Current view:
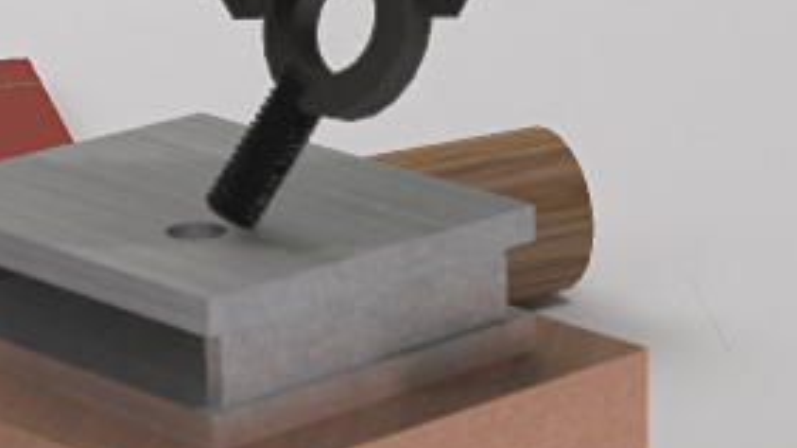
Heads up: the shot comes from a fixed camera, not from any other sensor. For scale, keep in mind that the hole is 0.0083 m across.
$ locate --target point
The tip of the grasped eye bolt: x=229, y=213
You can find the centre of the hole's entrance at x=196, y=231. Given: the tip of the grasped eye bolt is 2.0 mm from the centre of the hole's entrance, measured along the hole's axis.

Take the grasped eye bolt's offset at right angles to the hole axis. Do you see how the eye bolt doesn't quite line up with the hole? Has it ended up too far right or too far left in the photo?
It's ended up too far right.

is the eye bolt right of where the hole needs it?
yes

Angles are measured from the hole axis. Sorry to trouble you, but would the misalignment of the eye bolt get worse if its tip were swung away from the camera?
Yes

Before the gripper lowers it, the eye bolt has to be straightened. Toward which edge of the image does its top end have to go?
Left
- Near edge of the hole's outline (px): x=196, y=240
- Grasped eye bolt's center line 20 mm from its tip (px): x=305, y=88
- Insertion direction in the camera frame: [0.00, 0.96, 0.26]
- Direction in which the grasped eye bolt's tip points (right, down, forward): [-0.52, 0.82, 0.24]
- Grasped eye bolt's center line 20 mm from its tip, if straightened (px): x=225, y=66
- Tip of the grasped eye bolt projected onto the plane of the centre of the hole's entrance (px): x=230, y=228
